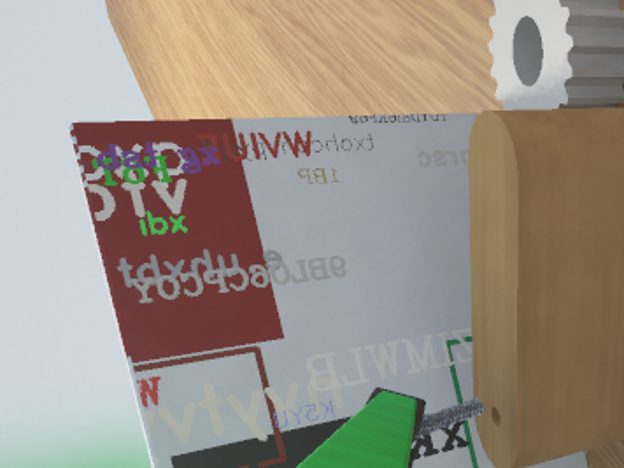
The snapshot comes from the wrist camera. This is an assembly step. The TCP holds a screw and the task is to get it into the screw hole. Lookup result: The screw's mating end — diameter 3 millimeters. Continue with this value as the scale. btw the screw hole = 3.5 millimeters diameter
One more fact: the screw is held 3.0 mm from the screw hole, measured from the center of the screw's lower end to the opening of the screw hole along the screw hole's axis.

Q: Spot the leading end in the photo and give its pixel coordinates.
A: (480, 405)
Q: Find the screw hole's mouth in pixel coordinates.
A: (496, 416)
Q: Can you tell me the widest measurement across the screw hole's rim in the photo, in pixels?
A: 20
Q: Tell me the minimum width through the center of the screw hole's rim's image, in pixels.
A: 8
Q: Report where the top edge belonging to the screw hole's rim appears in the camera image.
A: (493, 406)
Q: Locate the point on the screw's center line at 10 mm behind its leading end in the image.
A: (425, 424)
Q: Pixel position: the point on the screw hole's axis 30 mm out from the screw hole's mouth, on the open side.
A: (318, 460)
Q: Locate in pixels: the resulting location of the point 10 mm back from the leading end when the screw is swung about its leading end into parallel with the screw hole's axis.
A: (423, 418)
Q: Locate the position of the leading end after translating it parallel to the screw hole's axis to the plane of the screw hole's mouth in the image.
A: (496, 401)
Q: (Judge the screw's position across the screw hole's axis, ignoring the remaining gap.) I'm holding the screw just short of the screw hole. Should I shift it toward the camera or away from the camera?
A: I should shift it away from the camera.
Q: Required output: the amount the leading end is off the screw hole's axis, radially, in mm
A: 3.1
